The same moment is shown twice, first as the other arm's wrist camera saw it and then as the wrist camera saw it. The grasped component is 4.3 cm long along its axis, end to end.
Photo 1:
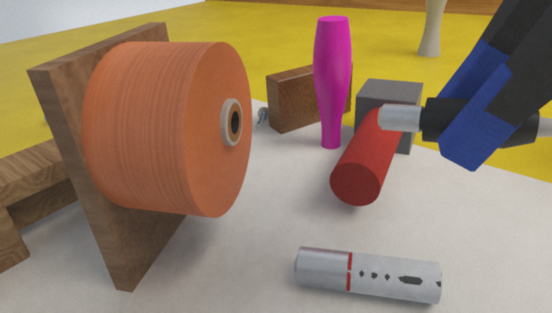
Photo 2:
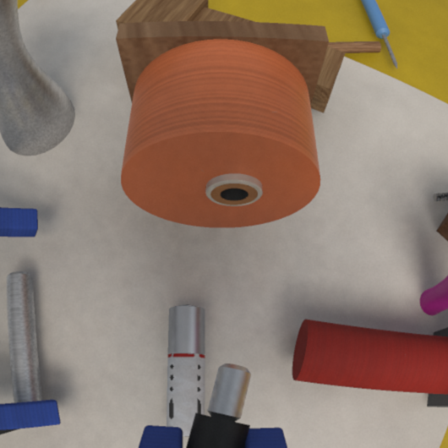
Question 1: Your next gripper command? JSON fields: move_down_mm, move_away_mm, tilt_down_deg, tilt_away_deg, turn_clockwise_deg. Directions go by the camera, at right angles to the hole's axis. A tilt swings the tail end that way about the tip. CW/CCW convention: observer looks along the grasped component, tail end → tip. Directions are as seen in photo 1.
{"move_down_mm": 4.7, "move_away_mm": 1.9, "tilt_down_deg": -1, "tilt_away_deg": 14, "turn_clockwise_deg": 0}
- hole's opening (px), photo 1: (235, 122)
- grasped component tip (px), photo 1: (379, 116)
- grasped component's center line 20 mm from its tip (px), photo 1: (446, 120)
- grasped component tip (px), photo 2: (236, 366)
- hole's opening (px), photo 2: (234, 194)
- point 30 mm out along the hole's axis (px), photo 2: (234, 291)
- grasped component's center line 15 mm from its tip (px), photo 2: (221, 423)
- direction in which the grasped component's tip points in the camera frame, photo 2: [0.24, -0.83, 0.51]
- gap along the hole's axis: 51 mm
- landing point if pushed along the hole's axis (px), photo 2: (235, 186)
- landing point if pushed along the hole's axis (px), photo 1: (233, 109)

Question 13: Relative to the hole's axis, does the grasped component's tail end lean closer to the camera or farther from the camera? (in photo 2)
closer

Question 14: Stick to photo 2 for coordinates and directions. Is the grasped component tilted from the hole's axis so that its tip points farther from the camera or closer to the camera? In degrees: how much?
5.3° farther
